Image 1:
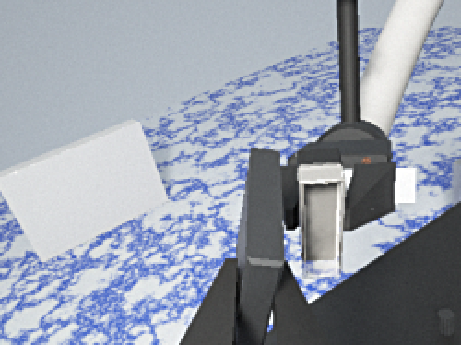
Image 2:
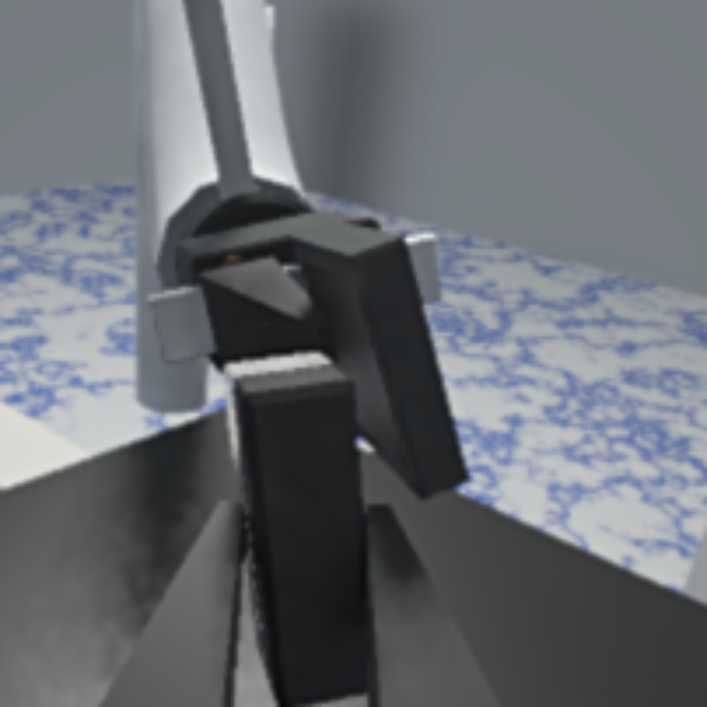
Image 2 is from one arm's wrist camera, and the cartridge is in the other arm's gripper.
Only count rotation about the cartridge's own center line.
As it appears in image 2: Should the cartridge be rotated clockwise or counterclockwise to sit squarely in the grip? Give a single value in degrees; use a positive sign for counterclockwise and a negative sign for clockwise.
-7

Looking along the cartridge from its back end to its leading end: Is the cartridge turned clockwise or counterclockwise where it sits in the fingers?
Clockwise

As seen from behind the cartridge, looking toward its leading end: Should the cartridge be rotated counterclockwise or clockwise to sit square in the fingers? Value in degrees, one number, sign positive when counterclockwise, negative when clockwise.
7
